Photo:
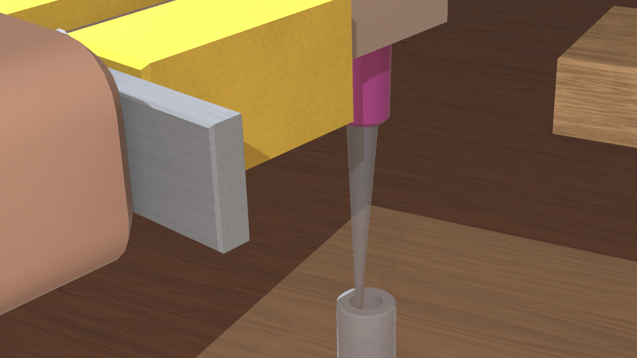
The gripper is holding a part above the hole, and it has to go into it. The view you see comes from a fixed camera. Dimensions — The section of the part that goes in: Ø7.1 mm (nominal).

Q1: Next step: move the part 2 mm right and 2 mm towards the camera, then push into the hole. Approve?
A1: No. That move goes the wrong way. Shift the part 2 mm right and 2 mm away from the camera. Then push it straight in.
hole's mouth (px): (366, 301)
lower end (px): (358, 305)
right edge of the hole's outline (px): (382, 301)
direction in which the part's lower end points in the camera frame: [-0.01, 0.92, 0.39]
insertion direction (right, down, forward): [0.02, 0.91, 0.42]

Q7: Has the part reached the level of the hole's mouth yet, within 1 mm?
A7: yes
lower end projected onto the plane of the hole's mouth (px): (358, 306)
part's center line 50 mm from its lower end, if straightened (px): (357, 110)
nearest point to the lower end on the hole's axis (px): (366, 300)
